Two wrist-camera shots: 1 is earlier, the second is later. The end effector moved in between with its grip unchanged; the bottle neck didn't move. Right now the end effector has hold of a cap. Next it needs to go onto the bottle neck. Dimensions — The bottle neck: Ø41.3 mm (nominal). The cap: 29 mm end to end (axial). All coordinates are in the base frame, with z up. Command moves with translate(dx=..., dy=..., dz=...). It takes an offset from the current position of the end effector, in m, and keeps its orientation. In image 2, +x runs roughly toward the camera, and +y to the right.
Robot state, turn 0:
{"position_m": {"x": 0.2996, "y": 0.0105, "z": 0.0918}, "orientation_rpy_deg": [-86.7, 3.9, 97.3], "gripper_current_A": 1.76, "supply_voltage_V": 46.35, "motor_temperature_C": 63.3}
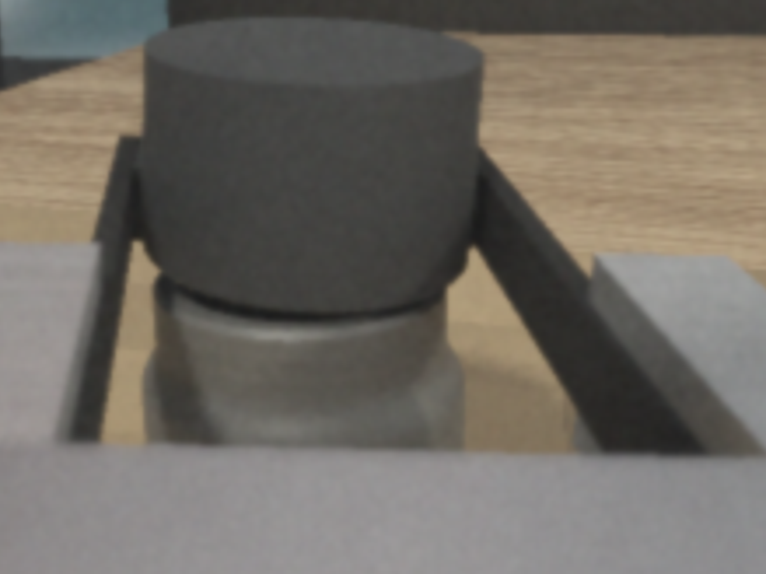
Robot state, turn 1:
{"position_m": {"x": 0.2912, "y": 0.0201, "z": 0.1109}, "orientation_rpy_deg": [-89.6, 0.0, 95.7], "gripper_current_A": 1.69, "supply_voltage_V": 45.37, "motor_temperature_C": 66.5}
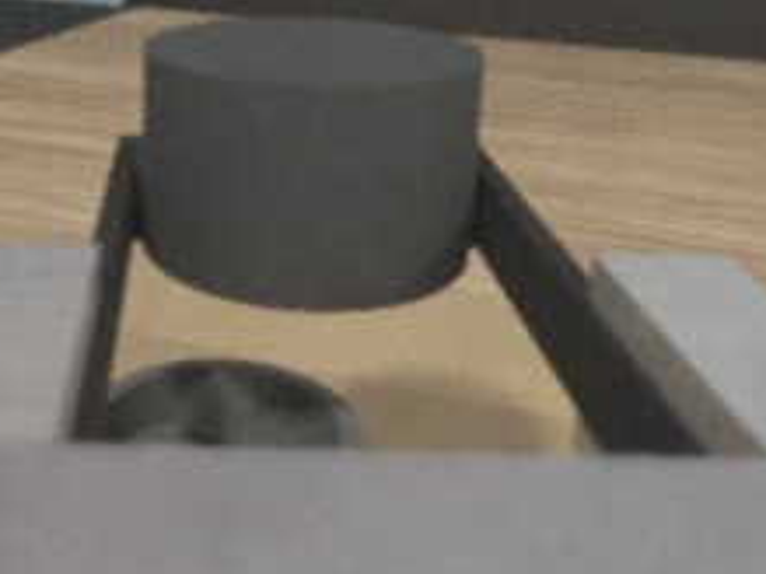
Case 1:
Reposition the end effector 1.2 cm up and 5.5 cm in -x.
translate(dx=-0.0550, dy=0.0000, dz=0.0120)
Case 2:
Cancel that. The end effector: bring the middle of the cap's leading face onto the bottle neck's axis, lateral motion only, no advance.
translate(dx=0.0109, dy=-0.0105, dz=0.0000)
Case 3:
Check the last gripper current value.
1.69 A
